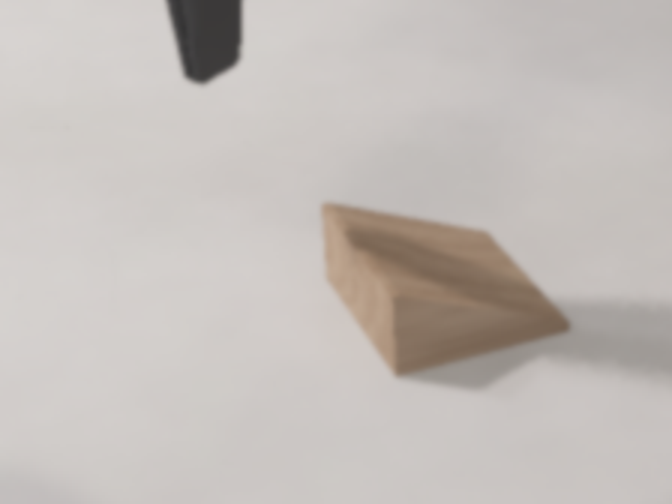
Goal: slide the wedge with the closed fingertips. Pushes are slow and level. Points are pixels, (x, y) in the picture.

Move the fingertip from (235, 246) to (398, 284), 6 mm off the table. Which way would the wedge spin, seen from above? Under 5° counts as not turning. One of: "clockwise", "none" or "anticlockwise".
clockwise
